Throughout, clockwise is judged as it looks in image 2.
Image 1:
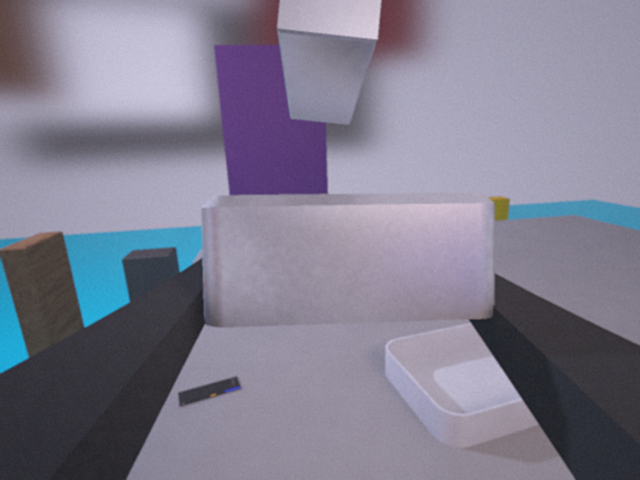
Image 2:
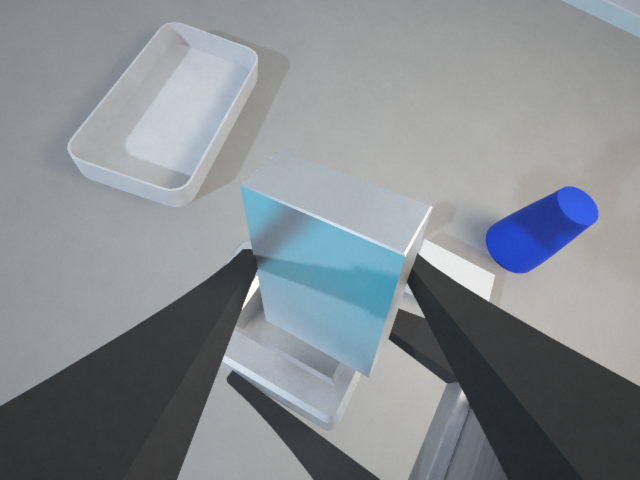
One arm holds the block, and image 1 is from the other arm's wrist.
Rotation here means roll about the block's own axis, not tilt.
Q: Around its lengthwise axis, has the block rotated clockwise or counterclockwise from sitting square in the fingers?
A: clockwise
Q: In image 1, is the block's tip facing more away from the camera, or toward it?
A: toward
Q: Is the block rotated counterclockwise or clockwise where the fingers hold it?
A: clockwise
